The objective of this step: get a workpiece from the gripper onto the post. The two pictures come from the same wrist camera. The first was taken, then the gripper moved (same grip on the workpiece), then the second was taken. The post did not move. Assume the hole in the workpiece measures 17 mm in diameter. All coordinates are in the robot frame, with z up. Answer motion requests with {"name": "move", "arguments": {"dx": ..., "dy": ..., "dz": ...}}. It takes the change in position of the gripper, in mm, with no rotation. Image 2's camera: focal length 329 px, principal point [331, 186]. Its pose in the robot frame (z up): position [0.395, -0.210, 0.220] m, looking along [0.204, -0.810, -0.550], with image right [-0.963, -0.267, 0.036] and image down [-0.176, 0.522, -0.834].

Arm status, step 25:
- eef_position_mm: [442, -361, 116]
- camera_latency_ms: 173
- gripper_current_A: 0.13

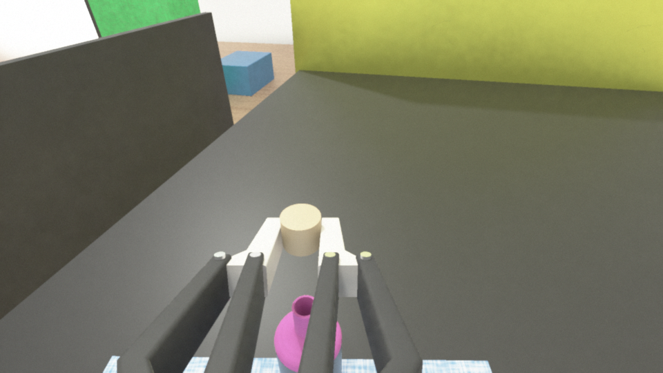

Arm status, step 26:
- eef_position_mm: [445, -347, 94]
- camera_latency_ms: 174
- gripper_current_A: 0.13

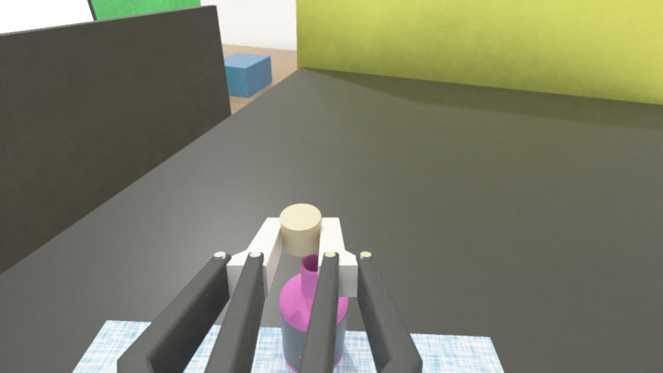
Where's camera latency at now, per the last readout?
174 ms
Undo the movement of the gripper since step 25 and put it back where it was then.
{"name": "move", "arguments": {"dx": -3, "dy": -14, "dz": 22}}
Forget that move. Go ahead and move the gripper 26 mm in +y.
{"name": "move", "arguments": {"dx": 0, "dy": 26, "dz": 0}}
